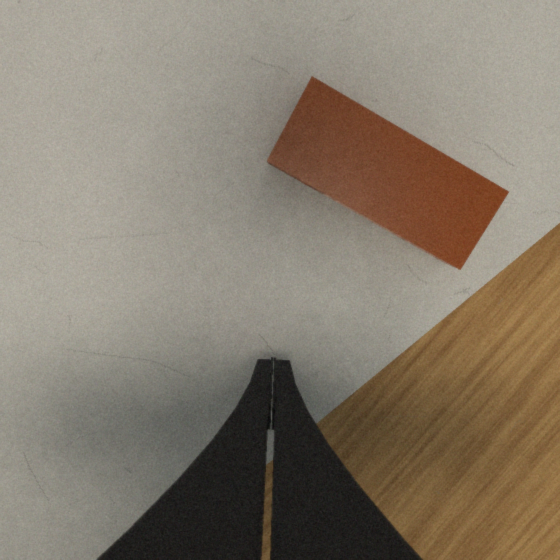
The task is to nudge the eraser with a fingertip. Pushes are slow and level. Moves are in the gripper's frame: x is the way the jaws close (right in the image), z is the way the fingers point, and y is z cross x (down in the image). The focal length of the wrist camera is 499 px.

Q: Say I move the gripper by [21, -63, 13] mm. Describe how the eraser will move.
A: It slides, and turns clockwise by about 45° (seen from above).

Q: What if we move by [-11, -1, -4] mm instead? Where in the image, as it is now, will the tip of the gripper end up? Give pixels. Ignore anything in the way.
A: [228, 372]

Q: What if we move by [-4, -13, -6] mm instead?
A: [258, 335]

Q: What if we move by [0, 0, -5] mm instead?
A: [272, 380]
